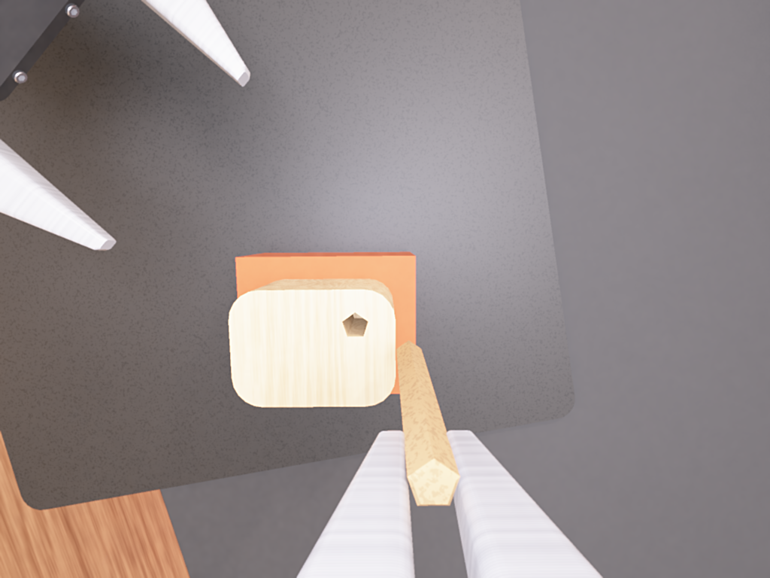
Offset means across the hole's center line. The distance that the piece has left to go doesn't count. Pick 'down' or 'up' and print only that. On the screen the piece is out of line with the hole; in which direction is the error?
down
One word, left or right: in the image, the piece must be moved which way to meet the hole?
left
